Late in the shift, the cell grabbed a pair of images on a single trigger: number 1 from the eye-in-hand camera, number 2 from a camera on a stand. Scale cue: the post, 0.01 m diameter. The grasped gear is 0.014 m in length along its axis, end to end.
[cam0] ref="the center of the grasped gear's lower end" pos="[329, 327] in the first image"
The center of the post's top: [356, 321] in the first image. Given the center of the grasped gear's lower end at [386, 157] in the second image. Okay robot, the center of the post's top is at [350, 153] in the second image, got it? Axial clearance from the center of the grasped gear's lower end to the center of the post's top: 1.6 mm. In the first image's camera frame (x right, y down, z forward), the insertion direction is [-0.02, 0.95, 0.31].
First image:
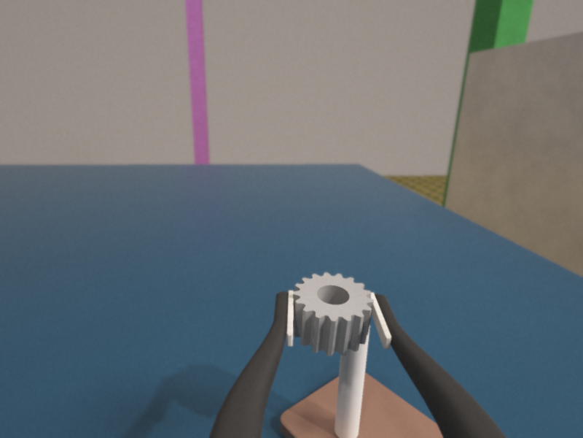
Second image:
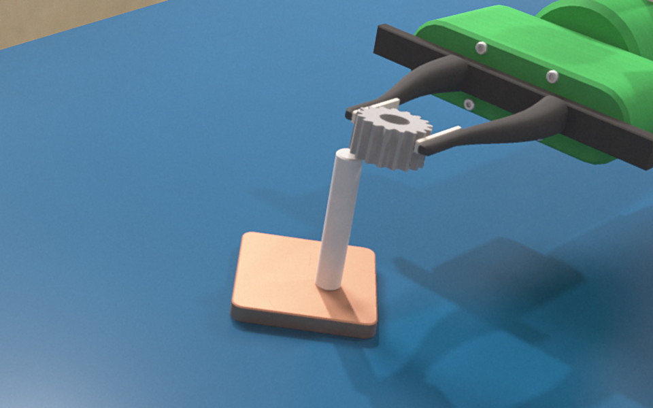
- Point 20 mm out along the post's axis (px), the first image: [361, 273]
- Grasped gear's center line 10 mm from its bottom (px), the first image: [331, 304]
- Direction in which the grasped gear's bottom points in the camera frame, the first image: [-0.05, 0.91, 0.41]
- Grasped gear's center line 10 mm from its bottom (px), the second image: [392, 130]
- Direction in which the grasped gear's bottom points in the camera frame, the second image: [-0.20, 0.92, 0.35]
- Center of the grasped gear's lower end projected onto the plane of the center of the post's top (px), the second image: [385, 161]
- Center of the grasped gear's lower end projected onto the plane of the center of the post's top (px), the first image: [329, 331]
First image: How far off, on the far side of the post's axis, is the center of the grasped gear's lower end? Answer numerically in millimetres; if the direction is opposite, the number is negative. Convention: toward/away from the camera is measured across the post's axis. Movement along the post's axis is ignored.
-9
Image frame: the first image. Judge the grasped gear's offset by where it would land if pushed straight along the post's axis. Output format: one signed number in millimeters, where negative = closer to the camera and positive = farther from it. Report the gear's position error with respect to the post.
-9
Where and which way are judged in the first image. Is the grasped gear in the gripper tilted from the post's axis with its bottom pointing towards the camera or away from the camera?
Away
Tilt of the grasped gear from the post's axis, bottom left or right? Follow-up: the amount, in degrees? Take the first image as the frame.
Left, 2°
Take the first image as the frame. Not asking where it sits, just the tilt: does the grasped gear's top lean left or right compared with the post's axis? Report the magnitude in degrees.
Right, 2°
